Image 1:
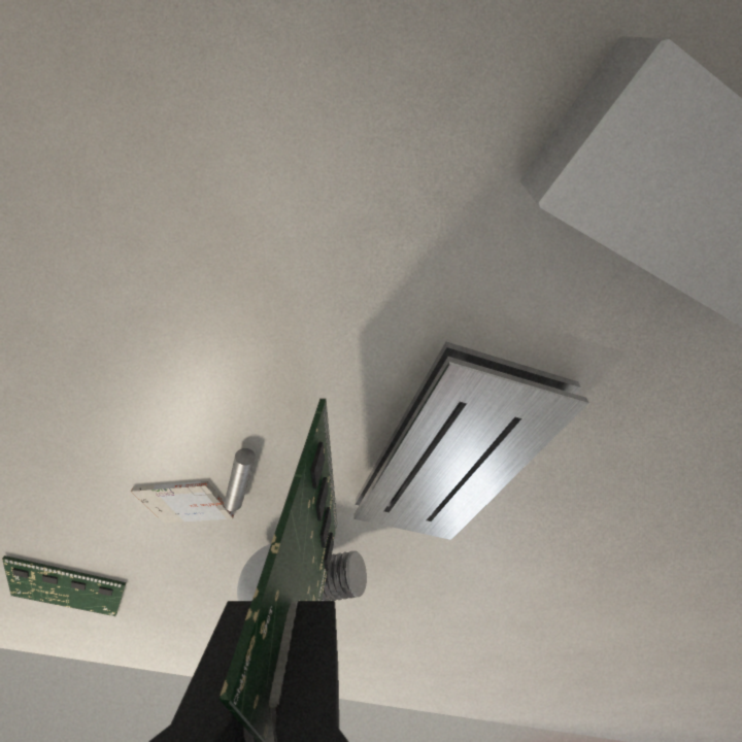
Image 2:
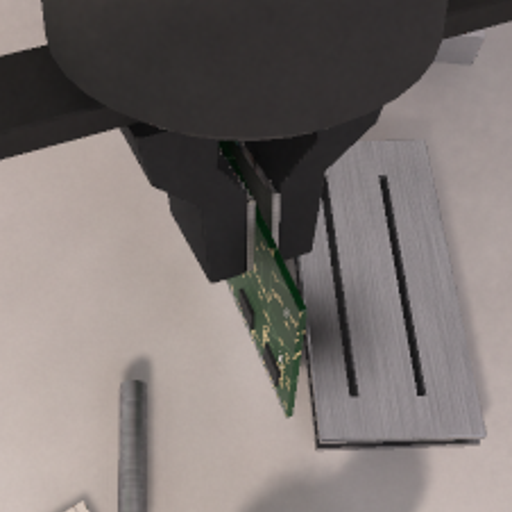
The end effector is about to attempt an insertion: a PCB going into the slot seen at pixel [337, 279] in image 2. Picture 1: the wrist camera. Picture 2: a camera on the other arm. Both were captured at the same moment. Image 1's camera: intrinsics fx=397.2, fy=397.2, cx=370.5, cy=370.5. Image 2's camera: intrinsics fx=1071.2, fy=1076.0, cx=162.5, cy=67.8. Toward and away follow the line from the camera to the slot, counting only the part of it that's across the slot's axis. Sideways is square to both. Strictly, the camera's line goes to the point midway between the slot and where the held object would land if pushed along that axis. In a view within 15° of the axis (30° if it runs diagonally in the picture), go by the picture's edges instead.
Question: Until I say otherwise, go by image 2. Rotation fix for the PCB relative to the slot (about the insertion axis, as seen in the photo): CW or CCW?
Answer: CW

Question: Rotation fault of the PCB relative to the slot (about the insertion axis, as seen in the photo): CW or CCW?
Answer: CCW

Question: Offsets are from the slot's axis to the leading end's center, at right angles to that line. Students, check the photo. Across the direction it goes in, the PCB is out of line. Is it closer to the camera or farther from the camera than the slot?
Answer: Closer

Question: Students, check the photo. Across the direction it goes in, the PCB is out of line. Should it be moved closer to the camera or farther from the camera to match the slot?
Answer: Farther

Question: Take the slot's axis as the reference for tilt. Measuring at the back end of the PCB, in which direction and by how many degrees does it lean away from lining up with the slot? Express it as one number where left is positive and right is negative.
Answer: +5°

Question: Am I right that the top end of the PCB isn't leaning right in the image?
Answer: Yes

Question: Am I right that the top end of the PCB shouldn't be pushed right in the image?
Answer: No

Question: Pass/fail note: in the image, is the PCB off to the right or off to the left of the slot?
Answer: Off to the left
